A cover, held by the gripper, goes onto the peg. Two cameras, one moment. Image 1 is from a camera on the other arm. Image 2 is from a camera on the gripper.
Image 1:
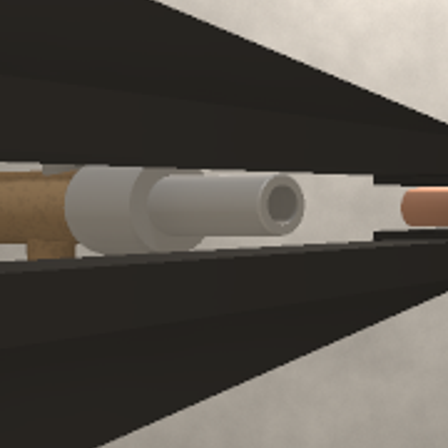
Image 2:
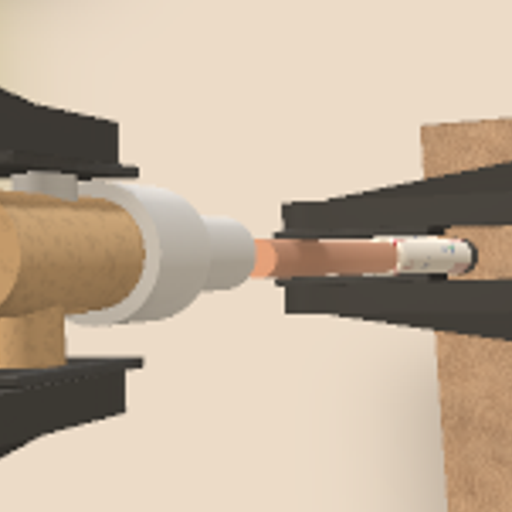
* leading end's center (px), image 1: (283, 204)
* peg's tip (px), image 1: (413, 207)
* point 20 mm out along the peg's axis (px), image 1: (313, 208)
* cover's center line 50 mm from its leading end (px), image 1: (54, 207)
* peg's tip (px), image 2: (257, 258)
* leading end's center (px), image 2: (223, 253)
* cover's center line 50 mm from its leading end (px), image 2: (32, 254)
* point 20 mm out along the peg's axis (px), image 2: (204, 259)
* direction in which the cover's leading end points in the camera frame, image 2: [0.19, -0.02, 0.98]
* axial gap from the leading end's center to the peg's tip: 22 mm
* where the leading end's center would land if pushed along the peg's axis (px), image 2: (281, 253)
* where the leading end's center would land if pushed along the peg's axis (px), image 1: (397, 203)
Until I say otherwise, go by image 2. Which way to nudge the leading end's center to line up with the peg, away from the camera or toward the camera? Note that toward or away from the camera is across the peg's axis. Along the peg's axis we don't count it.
away
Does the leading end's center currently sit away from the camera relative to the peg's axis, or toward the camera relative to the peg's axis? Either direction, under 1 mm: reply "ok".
toward
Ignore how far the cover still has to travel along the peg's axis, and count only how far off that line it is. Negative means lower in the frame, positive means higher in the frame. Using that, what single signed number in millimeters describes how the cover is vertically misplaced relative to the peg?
+1 mm
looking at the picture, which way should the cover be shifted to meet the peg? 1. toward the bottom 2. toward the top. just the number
1
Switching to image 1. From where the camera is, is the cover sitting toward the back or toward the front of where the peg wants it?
front
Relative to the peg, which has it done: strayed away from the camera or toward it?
toward
